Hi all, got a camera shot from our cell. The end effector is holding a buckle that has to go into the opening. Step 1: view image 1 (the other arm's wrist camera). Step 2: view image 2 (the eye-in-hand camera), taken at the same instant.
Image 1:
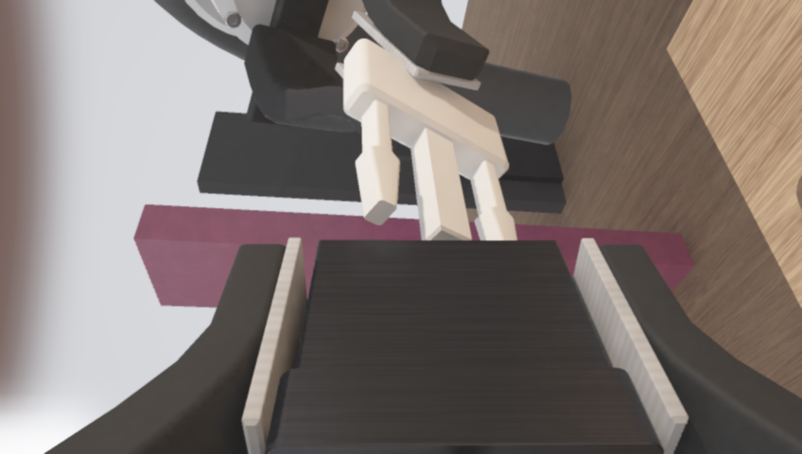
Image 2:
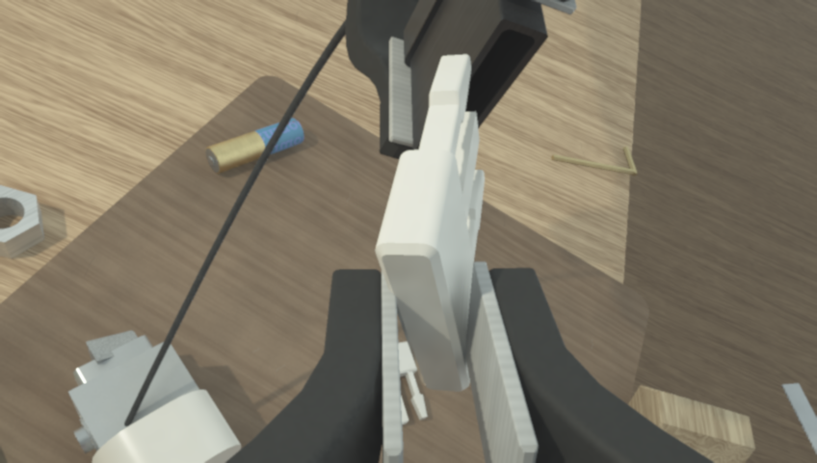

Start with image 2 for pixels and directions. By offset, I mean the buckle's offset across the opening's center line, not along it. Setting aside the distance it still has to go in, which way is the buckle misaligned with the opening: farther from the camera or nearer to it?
Farther
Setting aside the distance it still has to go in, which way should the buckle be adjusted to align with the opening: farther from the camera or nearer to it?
Nearer
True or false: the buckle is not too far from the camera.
False
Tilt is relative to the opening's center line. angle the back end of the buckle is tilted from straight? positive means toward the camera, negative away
+9°
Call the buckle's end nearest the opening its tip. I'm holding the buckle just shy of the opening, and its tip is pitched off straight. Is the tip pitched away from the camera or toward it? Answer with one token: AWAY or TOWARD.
AWAY
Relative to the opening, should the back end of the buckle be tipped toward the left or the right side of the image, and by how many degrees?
Toward the right side, 10 degrees
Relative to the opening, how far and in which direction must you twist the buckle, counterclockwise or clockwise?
Twist it 34° clockwise.
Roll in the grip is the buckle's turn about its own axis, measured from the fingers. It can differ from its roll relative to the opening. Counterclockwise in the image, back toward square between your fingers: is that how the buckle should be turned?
No
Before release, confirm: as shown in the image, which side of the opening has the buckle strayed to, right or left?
Left
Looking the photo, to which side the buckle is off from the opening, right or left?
Left
